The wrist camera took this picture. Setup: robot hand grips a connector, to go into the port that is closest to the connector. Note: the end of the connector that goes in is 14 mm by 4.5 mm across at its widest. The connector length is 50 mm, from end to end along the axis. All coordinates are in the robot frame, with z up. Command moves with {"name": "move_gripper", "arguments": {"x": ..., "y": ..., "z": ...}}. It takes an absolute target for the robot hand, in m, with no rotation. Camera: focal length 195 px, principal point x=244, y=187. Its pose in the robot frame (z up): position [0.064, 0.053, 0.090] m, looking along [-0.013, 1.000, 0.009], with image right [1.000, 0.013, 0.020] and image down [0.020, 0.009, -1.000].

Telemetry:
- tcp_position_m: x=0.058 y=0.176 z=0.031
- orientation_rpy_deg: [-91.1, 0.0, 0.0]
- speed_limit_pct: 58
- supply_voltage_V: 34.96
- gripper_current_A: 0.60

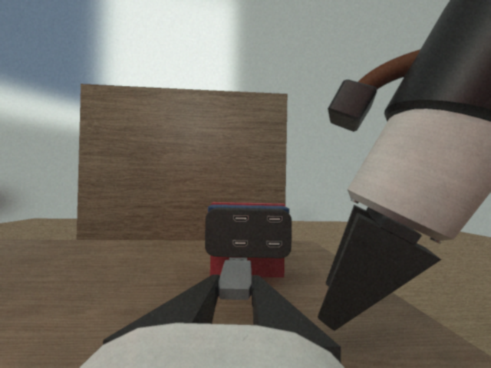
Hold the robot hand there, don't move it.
{"name": "move_gripper", "arguments": {"x": 0.058, "y": 0.176, "z": 0.031}}
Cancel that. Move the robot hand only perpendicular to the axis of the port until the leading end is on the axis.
{"name": "move_gripper", "arguments": {"x": 0.058, "y": 0.176, "z": 0.031}}
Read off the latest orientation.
[-91.1, 0.0, 0.0]
